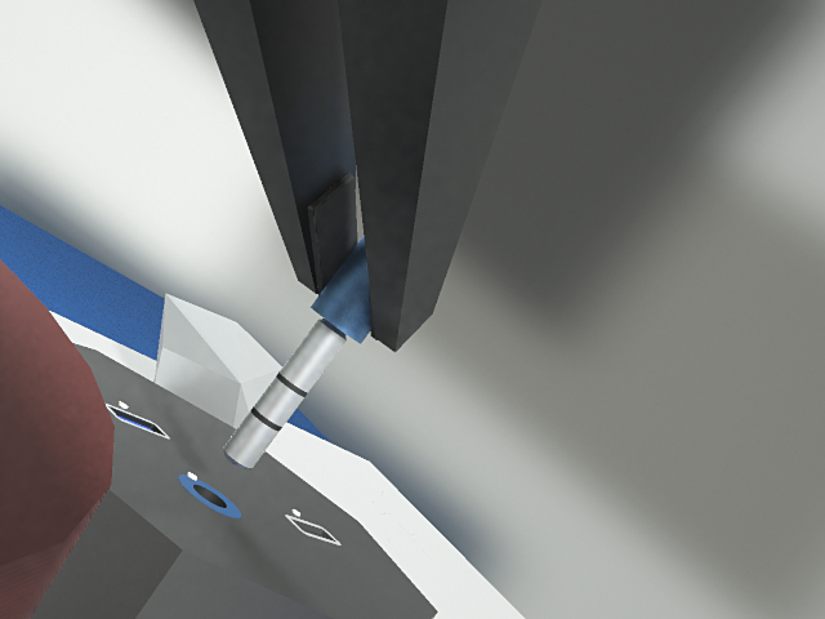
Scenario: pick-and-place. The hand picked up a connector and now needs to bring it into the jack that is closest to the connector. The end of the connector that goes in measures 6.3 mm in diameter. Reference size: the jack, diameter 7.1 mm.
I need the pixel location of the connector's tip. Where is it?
(234, 461)

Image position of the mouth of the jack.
(210, 496)

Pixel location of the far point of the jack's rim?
(212, 492)

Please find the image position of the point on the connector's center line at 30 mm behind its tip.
(335, 325)

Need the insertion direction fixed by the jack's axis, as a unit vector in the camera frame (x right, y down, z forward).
[-0.56, 0.82, -0.08]

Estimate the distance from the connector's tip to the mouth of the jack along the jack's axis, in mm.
7 mm

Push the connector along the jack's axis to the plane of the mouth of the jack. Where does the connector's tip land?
(210, 496)

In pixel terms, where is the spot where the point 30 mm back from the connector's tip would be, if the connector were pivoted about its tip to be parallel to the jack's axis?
(331, 322)

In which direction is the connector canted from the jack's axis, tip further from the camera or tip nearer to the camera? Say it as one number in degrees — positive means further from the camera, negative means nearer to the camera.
+2

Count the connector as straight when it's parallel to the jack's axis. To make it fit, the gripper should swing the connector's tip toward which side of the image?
Right

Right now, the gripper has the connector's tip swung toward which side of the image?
Left

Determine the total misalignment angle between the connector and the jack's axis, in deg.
3°
